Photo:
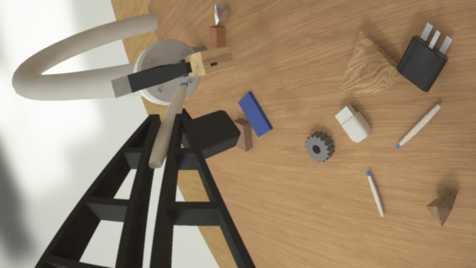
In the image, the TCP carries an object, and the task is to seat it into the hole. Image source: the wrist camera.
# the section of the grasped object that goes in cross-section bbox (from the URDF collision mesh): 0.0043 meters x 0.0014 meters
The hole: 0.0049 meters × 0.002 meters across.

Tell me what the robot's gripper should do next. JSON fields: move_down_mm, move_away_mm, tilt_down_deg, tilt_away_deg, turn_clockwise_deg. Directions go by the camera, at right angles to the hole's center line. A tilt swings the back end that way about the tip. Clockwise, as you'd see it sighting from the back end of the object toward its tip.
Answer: {"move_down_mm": -9.0, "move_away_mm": 21.6, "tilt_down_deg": -17, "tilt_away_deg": 30, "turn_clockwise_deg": -1}
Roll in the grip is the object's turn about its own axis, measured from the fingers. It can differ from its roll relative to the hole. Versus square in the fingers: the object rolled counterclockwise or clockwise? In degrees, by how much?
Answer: Hard to tell from this view: probably between 18° clockwise and 19° counterclockwise. A closer look or another angle would help.
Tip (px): (184, 83)
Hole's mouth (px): (214, 64)
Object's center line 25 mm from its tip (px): (177, 101)
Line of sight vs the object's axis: 22°
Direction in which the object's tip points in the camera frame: [-0.06, -0.53, 0.85]
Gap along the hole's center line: 3.0 mm
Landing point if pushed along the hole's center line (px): (183, 83)
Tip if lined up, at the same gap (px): (216, 63)
